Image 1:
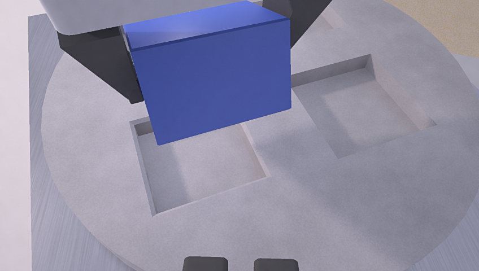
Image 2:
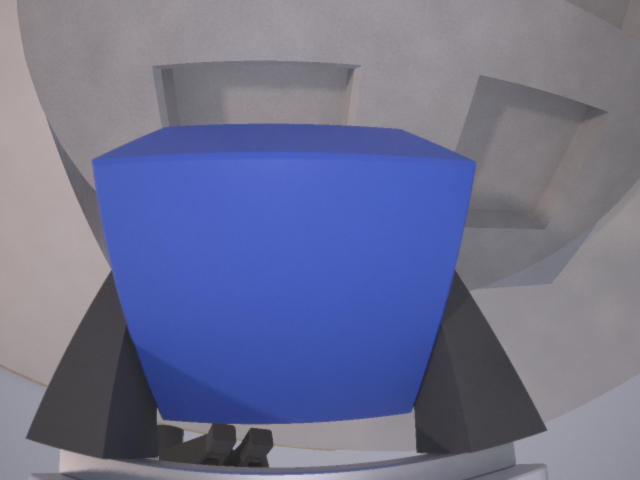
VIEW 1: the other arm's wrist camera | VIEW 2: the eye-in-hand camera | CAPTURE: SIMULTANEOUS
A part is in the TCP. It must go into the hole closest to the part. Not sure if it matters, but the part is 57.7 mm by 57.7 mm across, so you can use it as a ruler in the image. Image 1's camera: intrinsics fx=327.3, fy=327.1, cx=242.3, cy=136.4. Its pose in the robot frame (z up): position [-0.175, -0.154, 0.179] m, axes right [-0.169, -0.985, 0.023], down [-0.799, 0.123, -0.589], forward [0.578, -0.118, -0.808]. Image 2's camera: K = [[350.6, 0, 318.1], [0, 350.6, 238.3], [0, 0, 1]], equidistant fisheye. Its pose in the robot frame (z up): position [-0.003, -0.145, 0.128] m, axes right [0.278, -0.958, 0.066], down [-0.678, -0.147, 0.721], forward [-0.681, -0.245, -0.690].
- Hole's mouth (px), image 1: (196, 147)
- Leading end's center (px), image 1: (209, 99)
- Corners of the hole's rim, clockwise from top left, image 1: (133, 122), (228, 97), (266, 174), (155, 212)
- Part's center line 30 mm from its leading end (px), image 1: (198, 36)
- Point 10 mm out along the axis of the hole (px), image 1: (194, 137)
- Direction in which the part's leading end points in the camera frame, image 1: [0.10, 0.83, 0.55]
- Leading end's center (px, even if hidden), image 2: (282, 234)
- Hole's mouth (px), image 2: (256, 150)
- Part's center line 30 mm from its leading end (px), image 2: (284, 299)
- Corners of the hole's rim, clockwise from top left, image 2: (158, 71), (355, 70), (334, 216), (185, 215)
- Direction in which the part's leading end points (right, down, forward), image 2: [-0.11, -0.42, 0.90]
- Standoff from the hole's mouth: 38 mm
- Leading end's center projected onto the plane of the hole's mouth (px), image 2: (283, 155)
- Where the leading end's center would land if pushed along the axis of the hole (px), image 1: (213, 145)
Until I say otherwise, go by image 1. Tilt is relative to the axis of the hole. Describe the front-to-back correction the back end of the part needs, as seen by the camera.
Leaning toward the camera
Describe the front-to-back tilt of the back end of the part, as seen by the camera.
Leaning away from the camera
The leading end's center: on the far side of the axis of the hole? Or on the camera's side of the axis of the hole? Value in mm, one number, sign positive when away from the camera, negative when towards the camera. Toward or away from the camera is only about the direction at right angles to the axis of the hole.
0
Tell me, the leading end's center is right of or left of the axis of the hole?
Right
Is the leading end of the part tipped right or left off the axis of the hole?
Right
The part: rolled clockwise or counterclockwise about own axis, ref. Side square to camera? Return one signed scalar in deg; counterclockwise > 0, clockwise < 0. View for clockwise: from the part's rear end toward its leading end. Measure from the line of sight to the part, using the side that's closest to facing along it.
+12
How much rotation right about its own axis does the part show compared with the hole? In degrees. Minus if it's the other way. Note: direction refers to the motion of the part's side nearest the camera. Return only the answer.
0
